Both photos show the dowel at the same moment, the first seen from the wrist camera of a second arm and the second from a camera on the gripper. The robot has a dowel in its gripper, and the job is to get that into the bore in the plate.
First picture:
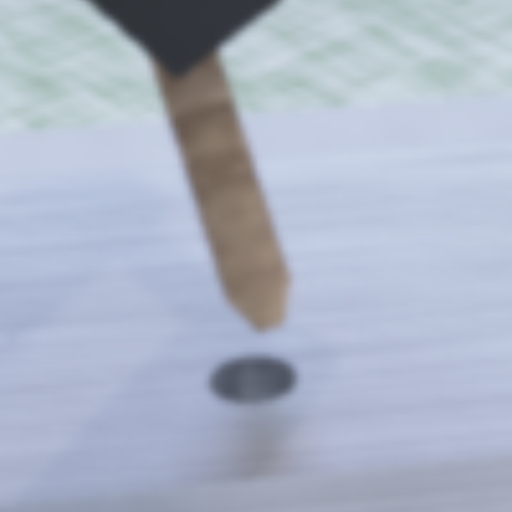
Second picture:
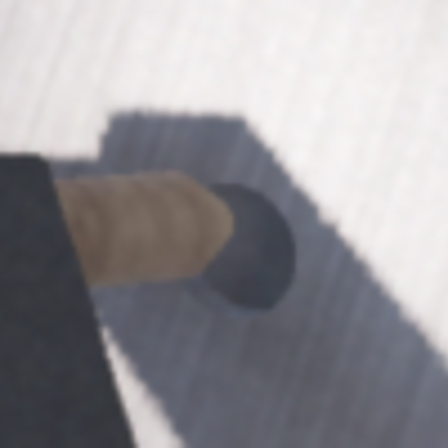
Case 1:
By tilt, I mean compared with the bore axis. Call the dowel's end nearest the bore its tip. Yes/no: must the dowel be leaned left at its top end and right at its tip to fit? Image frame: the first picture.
no
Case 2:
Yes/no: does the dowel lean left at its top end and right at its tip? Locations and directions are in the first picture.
yes
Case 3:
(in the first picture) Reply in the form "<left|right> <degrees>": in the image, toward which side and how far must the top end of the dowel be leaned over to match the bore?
right 15
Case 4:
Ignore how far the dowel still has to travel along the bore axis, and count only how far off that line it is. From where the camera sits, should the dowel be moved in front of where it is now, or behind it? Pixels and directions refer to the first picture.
in front
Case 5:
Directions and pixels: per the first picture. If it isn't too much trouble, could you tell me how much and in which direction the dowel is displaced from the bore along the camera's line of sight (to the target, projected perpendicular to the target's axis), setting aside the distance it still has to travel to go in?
0.8 mm away from the camera
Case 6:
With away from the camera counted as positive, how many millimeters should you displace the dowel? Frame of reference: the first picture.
-0.8 mm
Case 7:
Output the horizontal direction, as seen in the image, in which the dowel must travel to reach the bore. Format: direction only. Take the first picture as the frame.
left
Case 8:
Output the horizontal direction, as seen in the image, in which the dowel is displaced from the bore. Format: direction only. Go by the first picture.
right
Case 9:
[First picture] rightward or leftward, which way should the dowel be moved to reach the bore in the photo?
leftward
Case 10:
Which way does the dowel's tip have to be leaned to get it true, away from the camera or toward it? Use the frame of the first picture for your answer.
Away
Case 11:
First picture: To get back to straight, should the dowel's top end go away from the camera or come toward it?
Toward
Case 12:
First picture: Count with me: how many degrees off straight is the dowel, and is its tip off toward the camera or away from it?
28 degrees, toward the camera.
